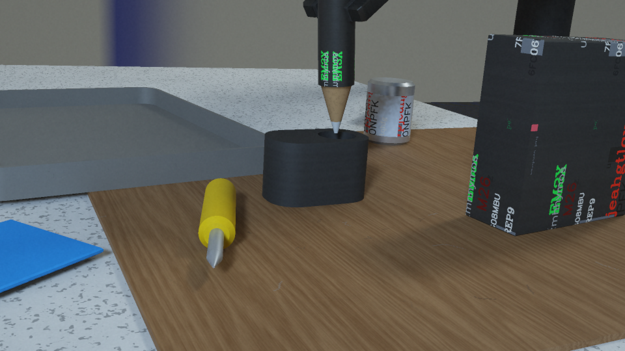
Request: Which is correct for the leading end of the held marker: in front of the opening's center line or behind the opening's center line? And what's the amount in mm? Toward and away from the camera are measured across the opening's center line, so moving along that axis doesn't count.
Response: Hard to tell from this view: somewhere between 6 mm in front and 4 mm behind. I'd look again from closer, or from another side.
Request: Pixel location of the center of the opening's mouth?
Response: (336, 135)
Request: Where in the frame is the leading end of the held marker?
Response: (336, 132)
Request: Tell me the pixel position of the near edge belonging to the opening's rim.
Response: (336, 139)
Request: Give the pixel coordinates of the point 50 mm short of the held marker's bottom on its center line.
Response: (336, 23)
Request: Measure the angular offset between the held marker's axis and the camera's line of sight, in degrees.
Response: 76°
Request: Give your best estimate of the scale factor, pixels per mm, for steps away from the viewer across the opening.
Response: 0.4
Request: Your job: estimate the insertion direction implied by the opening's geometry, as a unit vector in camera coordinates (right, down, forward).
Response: [-0.06, 0.96, 0.26]
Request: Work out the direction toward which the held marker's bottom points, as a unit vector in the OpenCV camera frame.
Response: [0.01, 0.95, 0.30]
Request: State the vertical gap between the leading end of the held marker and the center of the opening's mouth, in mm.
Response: 1 mm
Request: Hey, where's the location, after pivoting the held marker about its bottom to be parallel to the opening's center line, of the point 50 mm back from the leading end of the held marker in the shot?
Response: (343, 23)
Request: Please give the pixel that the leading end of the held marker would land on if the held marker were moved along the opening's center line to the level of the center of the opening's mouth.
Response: (335, 135)
